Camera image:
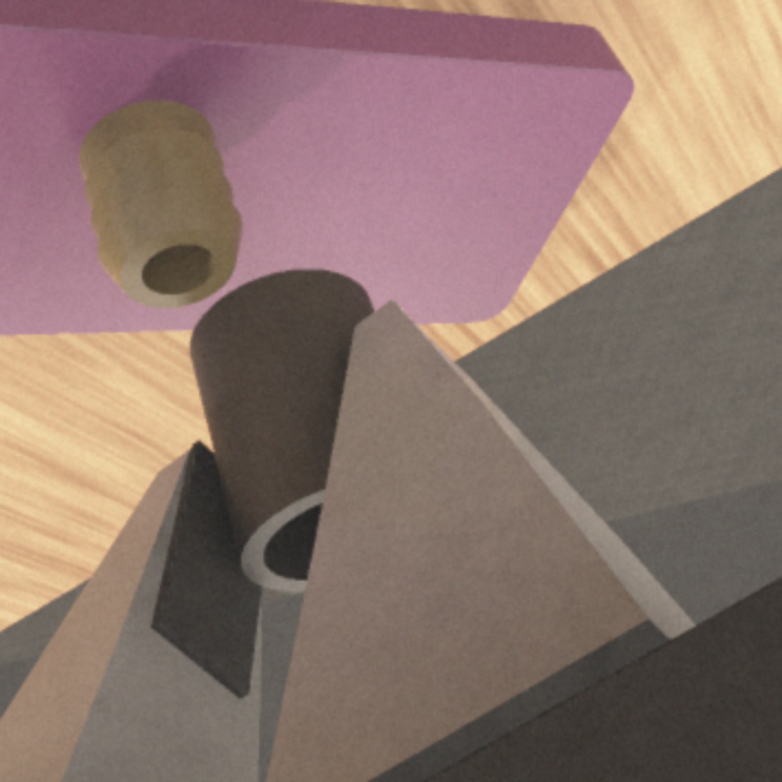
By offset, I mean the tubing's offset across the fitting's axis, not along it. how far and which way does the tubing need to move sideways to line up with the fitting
9.2 mm left
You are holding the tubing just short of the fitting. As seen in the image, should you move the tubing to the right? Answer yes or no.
No
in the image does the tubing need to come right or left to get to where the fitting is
left
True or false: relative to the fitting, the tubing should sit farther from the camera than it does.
False
